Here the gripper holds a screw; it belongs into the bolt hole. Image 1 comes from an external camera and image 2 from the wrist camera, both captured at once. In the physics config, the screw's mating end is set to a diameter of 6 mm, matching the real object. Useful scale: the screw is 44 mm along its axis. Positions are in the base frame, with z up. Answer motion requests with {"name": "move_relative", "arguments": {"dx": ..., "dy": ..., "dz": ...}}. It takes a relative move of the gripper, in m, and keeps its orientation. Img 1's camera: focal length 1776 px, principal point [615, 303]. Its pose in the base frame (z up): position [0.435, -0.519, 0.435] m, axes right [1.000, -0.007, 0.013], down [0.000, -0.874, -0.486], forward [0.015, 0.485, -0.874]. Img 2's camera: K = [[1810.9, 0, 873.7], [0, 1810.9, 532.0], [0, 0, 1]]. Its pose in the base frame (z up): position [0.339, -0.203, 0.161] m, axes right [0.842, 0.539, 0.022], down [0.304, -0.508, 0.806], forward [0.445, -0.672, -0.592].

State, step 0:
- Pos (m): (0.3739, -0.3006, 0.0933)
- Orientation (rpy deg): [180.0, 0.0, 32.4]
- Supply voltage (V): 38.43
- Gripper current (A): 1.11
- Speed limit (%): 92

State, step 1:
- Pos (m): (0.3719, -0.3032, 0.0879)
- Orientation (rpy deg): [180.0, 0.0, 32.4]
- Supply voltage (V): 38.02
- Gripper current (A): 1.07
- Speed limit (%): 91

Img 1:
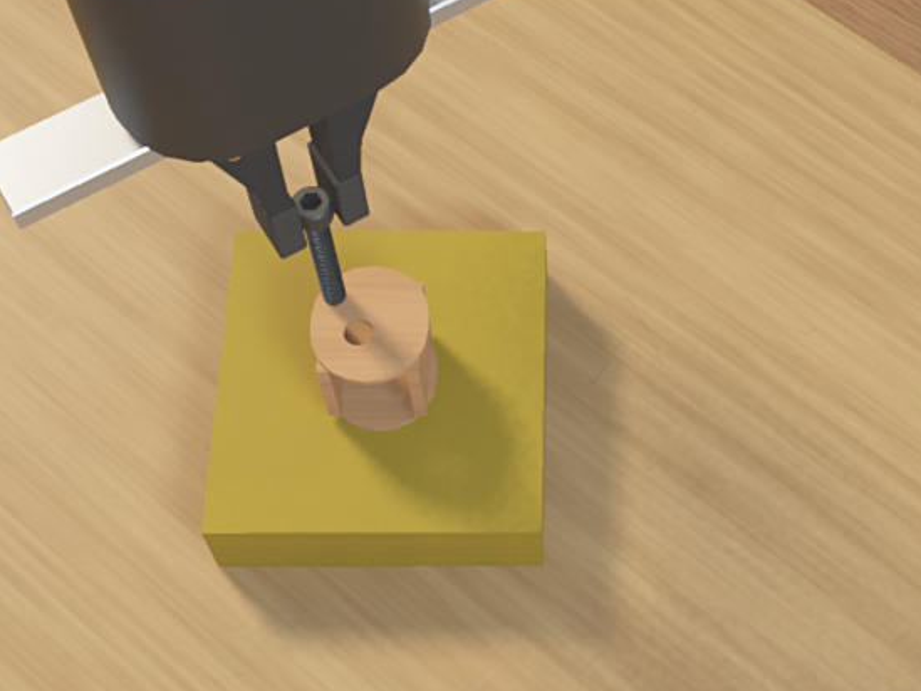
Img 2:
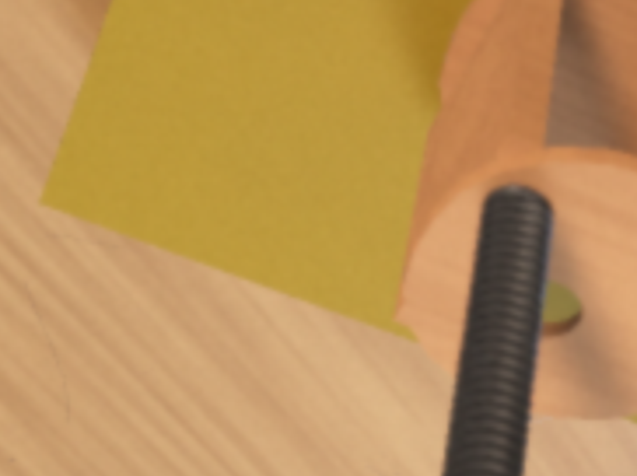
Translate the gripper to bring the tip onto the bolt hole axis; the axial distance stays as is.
{"name": "move_relative", "arguments": {"dx": 0.0064, "dy": -0.0100, "dz": 0.0000}}
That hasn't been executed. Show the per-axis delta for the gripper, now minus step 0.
(-0.0020, -0.0026, -0.0054)
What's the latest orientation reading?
[180.0, 0.0, 32.4]
